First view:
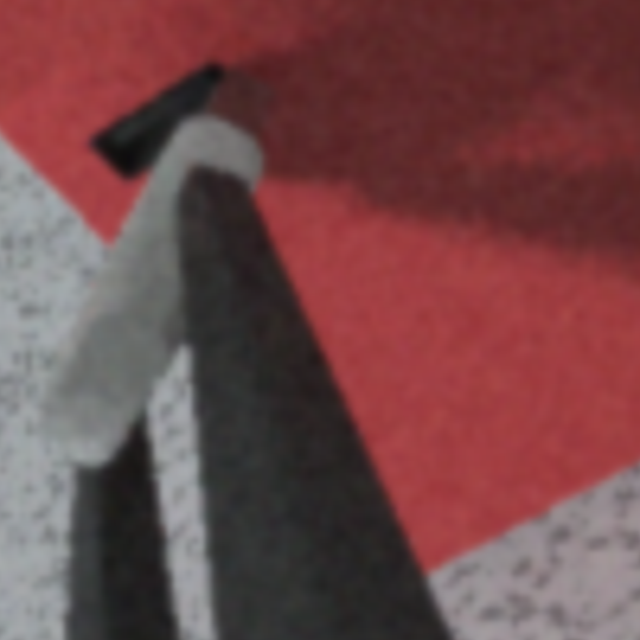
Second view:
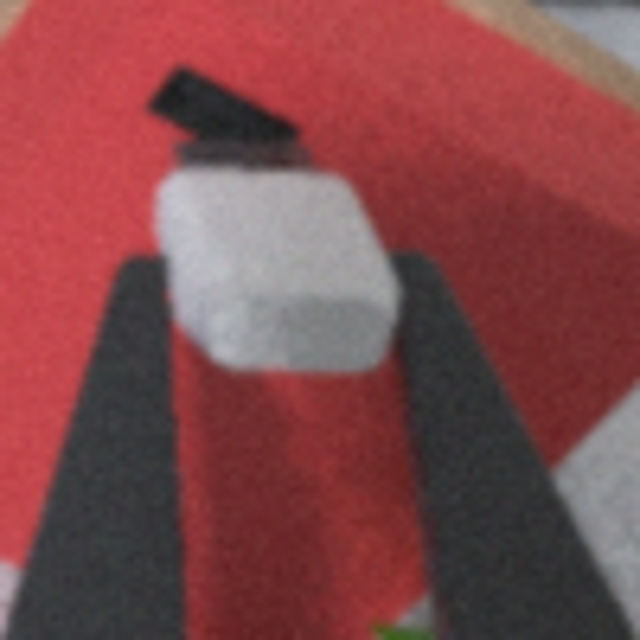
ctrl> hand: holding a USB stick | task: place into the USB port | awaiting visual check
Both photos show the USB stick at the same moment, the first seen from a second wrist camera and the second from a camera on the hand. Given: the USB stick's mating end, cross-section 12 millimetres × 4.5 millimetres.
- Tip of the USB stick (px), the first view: (222, 132)
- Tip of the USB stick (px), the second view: (238, 166)
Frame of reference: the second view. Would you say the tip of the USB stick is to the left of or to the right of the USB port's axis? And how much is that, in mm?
Right, 1 mm
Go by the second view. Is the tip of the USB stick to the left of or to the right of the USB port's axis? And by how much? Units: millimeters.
Right, 1 mm
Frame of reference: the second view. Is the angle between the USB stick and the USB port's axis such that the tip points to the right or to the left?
Left
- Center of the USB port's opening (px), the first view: (169, 122)
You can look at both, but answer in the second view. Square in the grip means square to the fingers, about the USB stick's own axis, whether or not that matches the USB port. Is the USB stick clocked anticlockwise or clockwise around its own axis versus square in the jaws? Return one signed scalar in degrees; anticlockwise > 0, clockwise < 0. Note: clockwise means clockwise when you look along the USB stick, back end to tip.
-4
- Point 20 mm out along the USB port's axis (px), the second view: (243, 266)
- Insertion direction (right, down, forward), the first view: [0.02, -0.51, 0.86]
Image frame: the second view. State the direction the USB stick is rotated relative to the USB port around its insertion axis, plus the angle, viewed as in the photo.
counterclockwise, 29°
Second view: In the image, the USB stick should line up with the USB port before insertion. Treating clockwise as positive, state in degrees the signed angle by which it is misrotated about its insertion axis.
-29°
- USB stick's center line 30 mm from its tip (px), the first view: (132, 325)
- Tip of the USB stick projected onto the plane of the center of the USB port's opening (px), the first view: (221, 122)
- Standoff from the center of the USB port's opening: 1 mm
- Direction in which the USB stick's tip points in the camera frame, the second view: [-0.04, -0.21, 0.98]
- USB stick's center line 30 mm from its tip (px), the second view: (284, 291)
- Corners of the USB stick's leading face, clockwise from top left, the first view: (229, 62), (279, 89), (215, 201), (166, 174)
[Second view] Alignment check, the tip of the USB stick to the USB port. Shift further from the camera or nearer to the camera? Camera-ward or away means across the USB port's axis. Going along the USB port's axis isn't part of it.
Nearer
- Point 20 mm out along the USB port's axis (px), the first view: (185, 277)
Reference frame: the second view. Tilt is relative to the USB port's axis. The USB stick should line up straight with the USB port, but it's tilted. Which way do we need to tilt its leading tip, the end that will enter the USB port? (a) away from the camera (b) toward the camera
b
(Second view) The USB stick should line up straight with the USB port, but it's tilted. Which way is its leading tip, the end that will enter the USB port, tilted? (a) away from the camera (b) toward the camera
a
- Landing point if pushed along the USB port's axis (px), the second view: (237, 157)
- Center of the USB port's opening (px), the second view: (224, 119)
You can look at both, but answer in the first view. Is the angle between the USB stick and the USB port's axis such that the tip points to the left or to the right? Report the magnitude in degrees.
Right, 16°
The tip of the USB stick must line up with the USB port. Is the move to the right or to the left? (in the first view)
Left
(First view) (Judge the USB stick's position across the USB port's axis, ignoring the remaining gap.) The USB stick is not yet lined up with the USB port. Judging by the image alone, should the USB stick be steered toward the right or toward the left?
Toward the left
